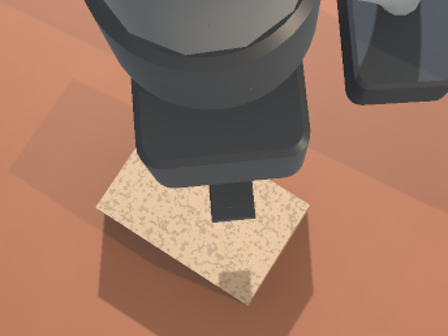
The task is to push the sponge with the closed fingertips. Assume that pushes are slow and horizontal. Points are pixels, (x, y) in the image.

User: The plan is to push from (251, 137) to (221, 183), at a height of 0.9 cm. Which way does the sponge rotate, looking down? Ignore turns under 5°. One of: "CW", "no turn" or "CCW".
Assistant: no turn

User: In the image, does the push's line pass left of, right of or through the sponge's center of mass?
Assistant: Through it

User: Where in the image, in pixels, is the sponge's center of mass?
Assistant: (204, 209)
